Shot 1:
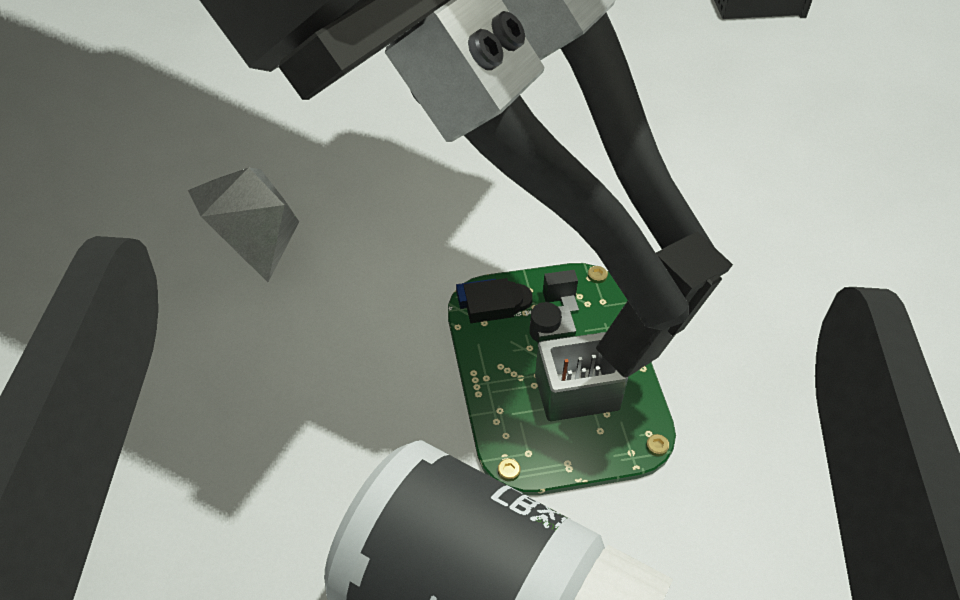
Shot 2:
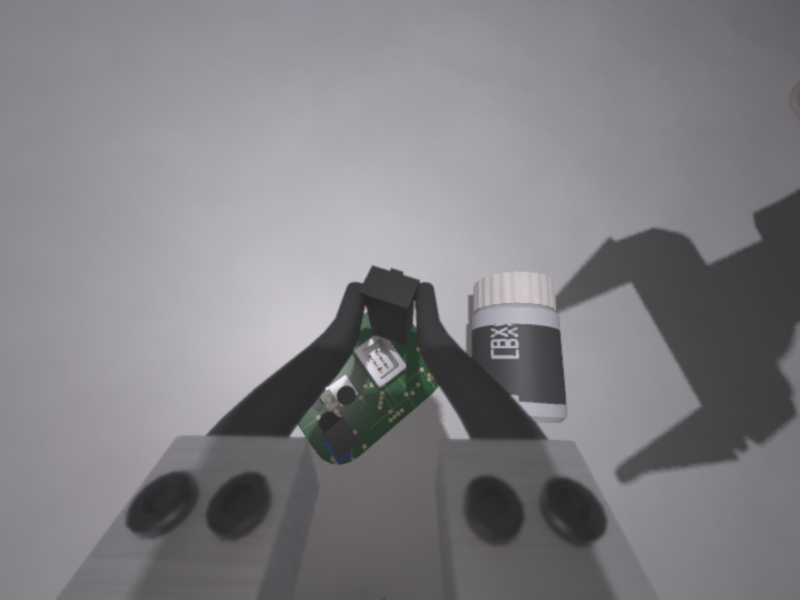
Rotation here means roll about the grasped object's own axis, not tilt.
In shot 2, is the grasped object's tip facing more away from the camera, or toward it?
away
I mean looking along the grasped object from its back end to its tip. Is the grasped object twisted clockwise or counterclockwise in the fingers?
clockwise
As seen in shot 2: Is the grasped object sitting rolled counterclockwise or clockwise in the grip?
clockwise
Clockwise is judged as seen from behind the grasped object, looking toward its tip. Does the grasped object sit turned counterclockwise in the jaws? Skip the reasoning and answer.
no
